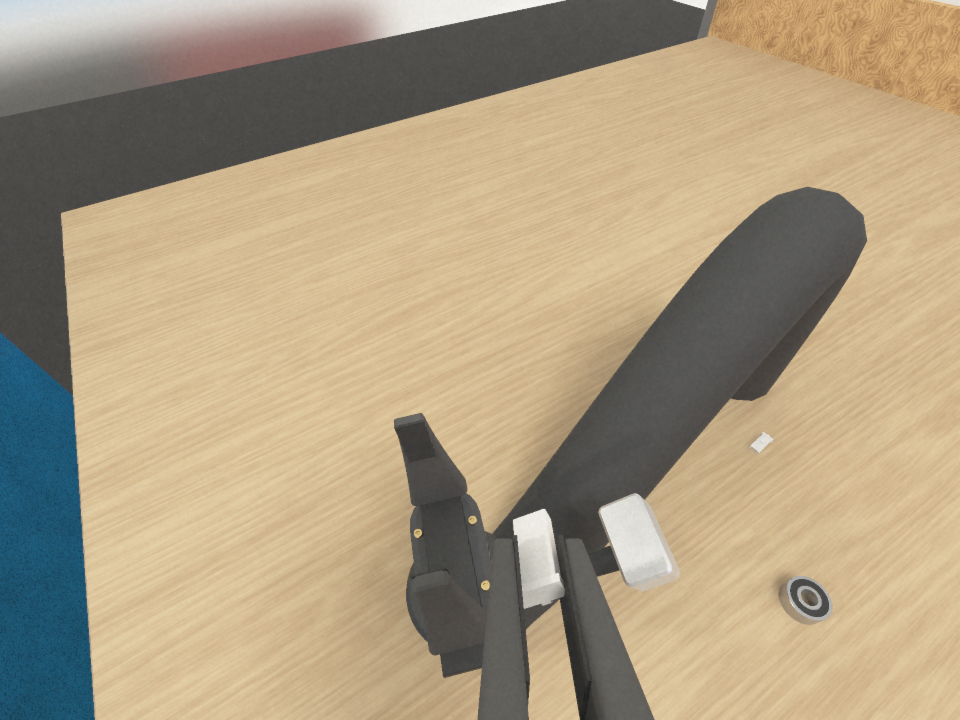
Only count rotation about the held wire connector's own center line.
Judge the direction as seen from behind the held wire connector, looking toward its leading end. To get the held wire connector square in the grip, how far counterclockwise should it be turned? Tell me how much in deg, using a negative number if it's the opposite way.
-26
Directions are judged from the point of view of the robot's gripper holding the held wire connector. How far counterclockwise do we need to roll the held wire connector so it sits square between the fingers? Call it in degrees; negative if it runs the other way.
-26
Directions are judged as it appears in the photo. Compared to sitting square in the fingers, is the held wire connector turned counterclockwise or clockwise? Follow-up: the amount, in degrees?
Counterclockwise, 26 degrees
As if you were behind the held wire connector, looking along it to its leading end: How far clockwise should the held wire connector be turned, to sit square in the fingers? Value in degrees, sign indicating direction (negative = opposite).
26
